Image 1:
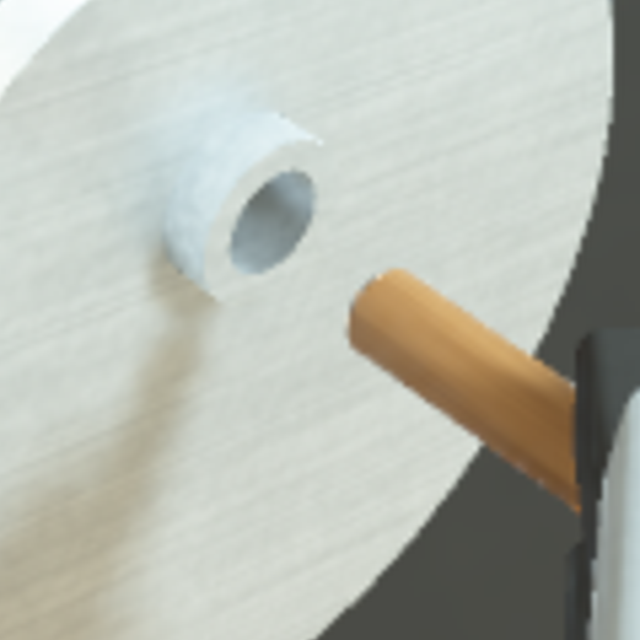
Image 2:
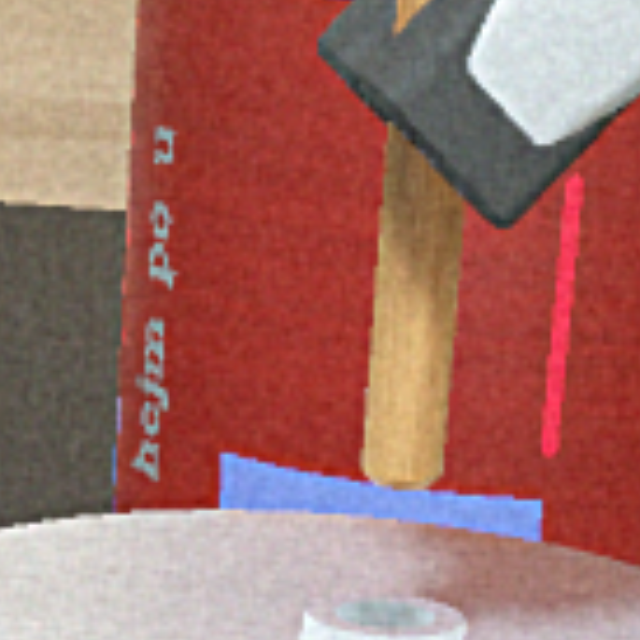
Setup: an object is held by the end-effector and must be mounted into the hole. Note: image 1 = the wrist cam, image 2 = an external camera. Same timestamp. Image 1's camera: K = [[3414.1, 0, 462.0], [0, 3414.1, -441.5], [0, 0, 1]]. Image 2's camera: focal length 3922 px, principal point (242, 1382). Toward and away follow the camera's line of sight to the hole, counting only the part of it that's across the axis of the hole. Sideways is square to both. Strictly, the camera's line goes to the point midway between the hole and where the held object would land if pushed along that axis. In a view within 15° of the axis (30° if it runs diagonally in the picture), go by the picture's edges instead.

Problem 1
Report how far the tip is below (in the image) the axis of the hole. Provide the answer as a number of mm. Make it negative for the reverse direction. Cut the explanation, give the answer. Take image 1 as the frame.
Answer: 0.4
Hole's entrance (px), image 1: (273, 223)
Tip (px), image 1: (370, 302)
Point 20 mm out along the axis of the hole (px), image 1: (595, 451)
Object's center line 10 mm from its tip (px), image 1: (533, 418)
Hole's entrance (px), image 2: (384, 614)
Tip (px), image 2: (401, 484)
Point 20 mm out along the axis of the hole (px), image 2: (415, 219)
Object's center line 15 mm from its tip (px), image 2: (425, 182)
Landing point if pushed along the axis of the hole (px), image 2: (390, 613)
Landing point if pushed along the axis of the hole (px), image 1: (267, 229)
